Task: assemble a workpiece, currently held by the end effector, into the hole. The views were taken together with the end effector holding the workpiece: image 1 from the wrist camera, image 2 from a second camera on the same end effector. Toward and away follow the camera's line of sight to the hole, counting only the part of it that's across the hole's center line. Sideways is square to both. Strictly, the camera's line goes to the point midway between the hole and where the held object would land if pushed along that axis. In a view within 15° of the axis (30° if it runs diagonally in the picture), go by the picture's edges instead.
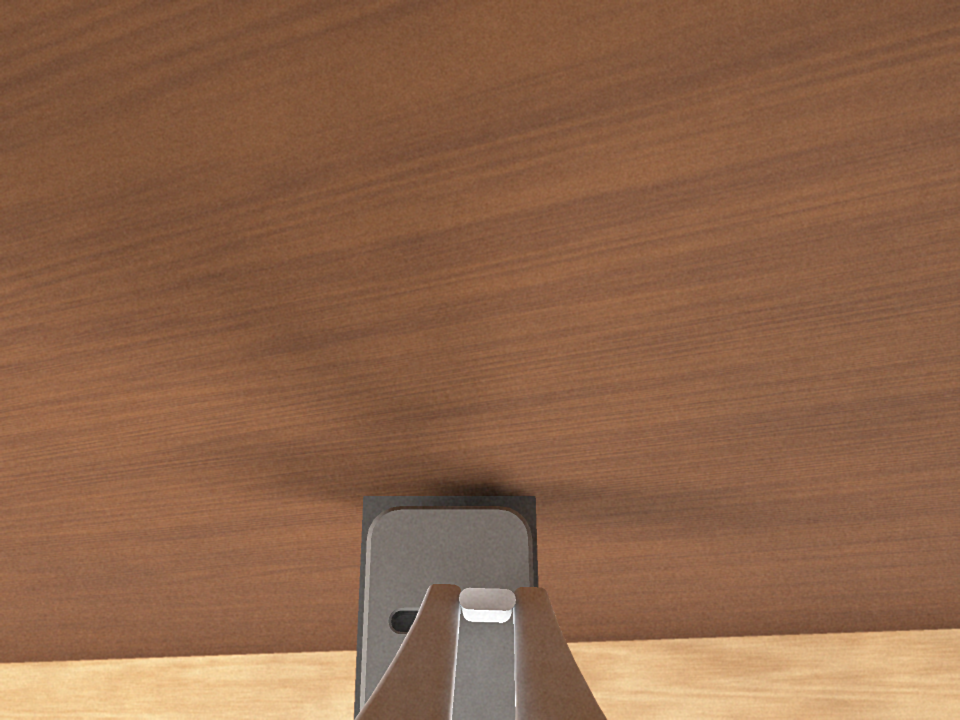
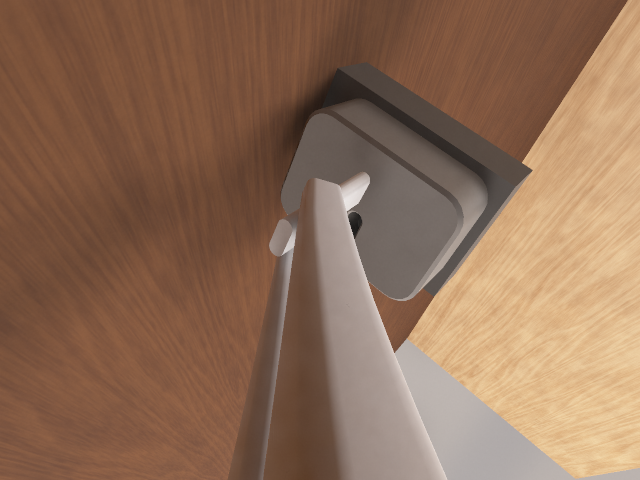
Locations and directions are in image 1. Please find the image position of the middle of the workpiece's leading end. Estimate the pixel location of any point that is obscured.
[486, 612]
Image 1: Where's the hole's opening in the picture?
[416, 620]
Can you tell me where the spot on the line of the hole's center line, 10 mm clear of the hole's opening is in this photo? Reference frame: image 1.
[414, 616]
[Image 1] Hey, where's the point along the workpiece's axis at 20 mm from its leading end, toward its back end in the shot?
[487, 604]
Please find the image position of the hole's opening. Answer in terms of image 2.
[349, 228]
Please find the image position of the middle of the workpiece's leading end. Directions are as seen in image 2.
[358, 188]
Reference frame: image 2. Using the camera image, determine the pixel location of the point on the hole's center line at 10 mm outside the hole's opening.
[328, 241]
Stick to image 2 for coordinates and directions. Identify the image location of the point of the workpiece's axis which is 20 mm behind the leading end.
[311, 218]
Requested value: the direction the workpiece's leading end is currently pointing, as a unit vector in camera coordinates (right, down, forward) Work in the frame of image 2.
[0.57, -0.40, 0.71]
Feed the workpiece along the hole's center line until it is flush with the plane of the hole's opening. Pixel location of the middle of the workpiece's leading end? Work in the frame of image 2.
[367, 183]
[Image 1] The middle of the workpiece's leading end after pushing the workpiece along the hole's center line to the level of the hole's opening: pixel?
[486, 614]
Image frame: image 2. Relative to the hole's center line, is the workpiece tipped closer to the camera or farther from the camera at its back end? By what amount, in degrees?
2° farther
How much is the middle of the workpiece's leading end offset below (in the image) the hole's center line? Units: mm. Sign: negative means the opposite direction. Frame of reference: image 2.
-8
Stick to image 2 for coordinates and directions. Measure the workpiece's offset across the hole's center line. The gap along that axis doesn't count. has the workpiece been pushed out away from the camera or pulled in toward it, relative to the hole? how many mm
pulled in toward the camera, 13 mm
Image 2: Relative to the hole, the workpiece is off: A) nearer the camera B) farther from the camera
A
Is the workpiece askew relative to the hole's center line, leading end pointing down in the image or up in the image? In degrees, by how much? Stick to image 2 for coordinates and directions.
2° up
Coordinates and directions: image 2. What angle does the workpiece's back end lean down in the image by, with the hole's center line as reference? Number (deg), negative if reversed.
2
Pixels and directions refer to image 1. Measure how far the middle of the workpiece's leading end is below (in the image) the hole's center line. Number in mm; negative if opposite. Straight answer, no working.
-1
